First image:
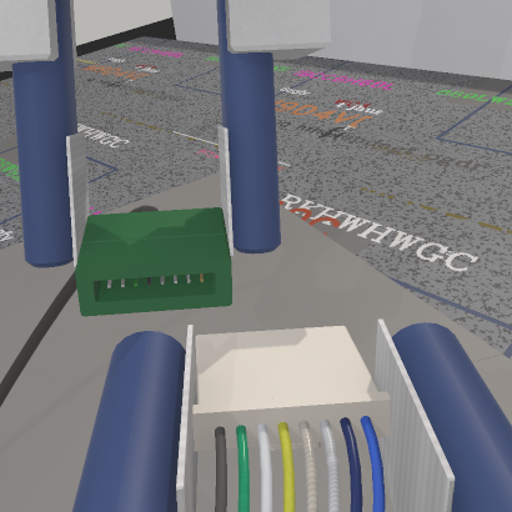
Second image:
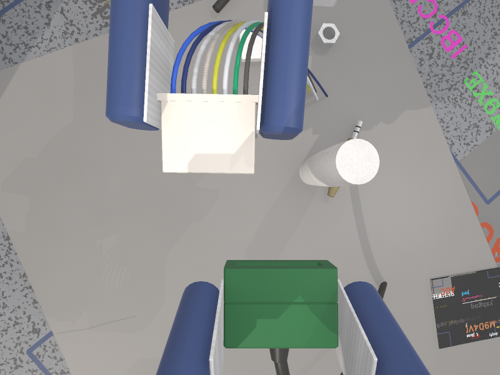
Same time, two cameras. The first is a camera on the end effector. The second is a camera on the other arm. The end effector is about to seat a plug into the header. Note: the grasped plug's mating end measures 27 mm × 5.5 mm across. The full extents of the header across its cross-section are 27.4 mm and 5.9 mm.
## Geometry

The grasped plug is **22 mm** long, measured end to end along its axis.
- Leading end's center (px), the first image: [271, 343]
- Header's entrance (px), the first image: [155, 287]
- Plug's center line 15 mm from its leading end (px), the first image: [284, 394]
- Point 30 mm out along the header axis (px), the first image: [152, 389]
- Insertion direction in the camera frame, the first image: [-0.09, -0.38, 0.92]
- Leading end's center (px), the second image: [209, 172]
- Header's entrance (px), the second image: [278, 263]
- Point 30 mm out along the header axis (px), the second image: [278, 171]
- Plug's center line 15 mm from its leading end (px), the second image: [209, 121]
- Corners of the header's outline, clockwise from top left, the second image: [236, 262], [319, 262], [323, 266], [236, 266]
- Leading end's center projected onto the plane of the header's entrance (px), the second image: [209, 269]
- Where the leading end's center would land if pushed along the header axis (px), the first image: [250, 252]
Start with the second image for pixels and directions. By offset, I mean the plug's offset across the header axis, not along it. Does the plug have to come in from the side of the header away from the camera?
No
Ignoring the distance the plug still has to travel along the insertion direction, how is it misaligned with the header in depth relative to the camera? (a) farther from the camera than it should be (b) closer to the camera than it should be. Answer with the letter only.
b
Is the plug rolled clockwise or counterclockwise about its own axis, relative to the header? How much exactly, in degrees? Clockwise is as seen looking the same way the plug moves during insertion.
0°
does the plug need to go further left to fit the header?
no
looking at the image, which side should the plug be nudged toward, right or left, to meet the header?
right
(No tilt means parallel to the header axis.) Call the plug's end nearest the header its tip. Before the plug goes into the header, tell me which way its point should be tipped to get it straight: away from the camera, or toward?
Toward
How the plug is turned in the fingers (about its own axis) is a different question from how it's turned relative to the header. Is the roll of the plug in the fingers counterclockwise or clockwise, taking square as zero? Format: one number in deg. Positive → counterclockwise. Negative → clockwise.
1
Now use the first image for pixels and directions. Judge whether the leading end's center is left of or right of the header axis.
Right
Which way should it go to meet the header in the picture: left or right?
Left
